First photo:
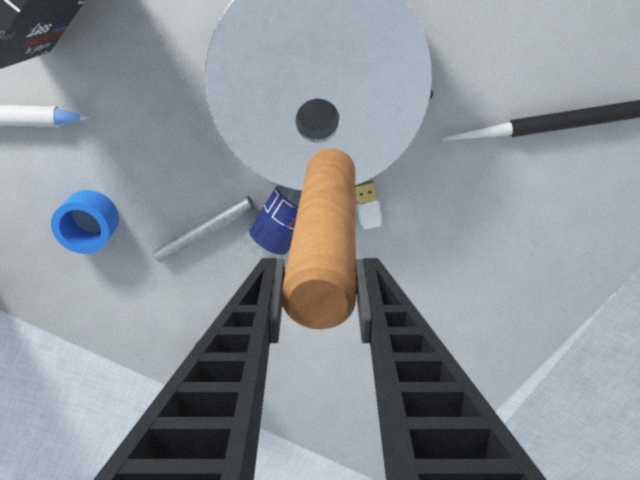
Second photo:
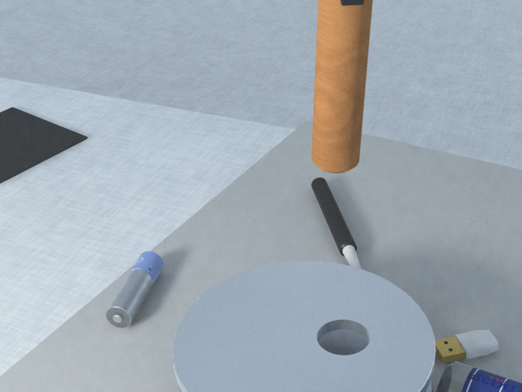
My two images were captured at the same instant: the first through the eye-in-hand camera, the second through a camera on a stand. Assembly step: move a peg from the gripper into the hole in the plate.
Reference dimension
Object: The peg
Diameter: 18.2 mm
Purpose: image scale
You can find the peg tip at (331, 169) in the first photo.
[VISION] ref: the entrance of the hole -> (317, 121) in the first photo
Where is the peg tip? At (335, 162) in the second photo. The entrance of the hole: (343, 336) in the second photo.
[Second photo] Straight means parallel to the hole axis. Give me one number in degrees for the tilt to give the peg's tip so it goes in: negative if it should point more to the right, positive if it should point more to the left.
-3.3°
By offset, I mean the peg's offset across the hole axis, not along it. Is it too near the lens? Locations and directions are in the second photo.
No
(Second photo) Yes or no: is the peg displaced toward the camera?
No
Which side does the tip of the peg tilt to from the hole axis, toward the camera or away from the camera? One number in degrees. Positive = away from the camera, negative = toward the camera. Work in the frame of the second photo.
4.2
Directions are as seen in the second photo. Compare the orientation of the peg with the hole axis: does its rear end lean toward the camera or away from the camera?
toward
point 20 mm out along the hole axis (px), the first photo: (318, 131)
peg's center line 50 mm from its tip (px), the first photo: (324, 232)
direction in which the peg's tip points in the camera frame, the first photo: [0.05, -0.48, 0.87]
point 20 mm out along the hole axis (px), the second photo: (343, 300)
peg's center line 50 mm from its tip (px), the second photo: (342, 42)
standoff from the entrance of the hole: 84.7 mm
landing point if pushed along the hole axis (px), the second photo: (336, 332)
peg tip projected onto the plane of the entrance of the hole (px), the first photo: (323, 115)
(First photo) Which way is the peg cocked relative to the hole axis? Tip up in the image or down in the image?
up
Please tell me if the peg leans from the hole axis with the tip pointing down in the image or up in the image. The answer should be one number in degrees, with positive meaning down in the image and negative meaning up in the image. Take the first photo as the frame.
-2.9
